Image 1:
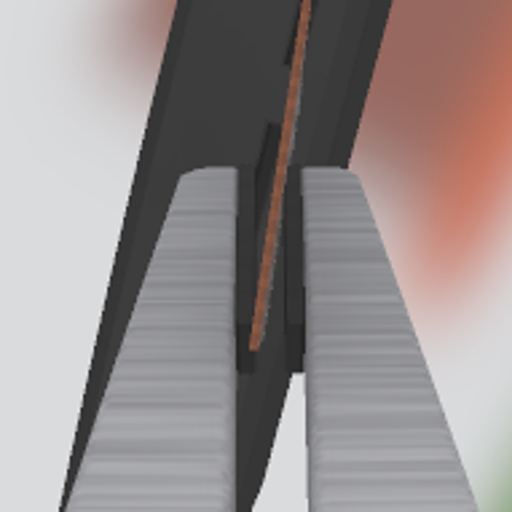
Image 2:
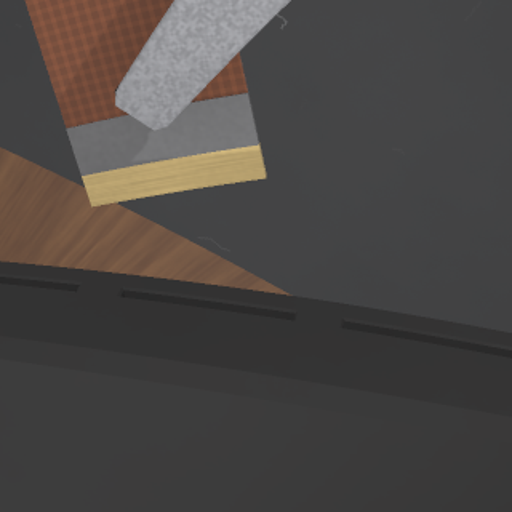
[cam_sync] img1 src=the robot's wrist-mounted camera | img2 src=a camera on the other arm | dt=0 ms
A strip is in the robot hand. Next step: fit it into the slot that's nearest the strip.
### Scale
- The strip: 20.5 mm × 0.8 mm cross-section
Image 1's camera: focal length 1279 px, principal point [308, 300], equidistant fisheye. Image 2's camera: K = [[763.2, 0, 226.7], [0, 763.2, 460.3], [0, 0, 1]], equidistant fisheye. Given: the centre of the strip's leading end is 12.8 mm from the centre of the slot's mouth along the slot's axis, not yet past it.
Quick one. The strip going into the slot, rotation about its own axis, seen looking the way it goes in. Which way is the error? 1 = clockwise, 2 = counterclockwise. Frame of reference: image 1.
2

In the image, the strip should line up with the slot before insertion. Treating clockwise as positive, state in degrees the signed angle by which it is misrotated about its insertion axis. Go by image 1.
-6.6°

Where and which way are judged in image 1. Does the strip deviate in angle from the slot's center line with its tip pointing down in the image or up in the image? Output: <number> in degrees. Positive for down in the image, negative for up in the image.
11.6
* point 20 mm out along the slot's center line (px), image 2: [201, 151]
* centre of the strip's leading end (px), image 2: [176, 190]
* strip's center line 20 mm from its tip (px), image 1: [278, 197]
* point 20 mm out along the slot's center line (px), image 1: [210, 266]
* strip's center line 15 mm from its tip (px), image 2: [142, 66]

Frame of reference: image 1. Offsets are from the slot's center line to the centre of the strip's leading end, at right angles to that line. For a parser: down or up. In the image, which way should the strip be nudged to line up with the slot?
down

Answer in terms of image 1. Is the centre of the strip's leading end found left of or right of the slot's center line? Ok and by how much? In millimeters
4 mm right

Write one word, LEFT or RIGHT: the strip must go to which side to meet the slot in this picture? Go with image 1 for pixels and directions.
LEFT
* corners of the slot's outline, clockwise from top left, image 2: [123, 288], [295, 311], [293, 319], [119, 295]
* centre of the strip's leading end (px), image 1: [277, 219]
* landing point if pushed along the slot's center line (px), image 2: [181, 280]

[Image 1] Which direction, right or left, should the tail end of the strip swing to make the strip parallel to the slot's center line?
left

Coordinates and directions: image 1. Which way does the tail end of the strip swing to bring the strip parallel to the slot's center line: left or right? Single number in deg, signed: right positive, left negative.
-7.6
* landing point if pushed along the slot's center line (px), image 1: [294, 201]
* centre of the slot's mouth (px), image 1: [248, 231]

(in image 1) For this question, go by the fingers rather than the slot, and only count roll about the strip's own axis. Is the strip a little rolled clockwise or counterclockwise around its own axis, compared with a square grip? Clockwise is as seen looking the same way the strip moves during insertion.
clockwise
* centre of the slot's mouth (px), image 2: [205, 302]

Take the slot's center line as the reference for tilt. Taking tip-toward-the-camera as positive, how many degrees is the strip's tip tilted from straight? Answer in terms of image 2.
8.2 degrees
